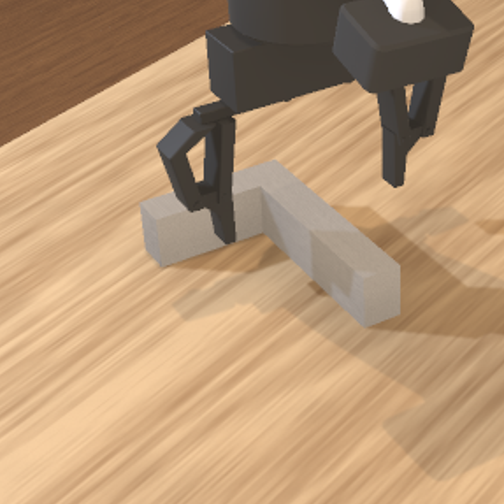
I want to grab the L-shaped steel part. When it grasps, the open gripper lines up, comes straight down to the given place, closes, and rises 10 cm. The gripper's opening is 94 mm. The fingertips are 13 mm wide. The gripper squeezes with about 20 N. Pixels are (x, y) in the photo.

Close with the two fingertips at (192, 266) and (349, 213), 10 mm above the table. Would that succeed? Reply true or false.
true
